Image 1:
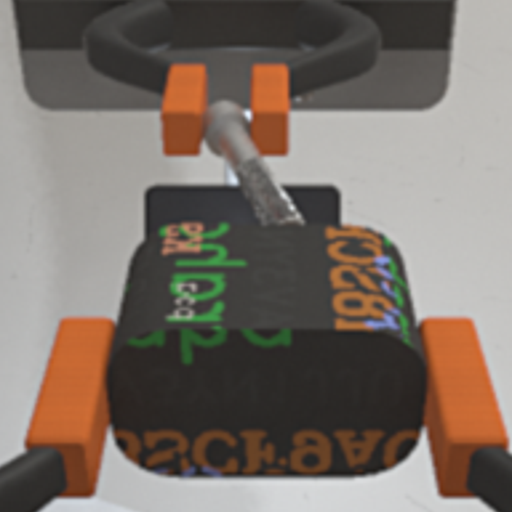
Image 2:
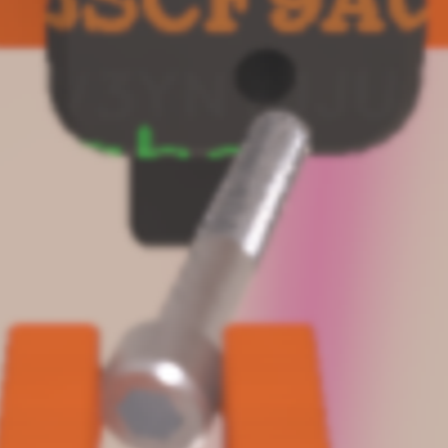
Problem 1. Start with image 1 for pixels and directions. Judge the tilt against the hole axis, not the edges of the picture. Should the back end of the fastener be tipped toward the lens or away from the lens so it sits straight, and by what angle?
Away from the lens, 3°
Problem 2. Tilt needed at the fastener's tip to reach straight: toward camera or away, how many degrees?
Toward, 3°
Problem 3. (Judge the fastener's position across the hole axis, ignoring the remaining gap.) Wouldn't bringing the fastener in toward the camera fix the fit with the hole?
Yes
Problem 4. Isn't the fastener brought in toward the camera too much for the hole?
No
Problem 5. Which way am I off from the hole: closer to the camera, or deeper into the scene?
Deeper into the scene.
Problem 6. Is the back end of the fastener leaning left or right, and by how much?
Left, 17°
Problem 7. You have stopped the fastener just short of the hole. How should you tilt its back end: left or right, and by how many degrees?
Right, 17°
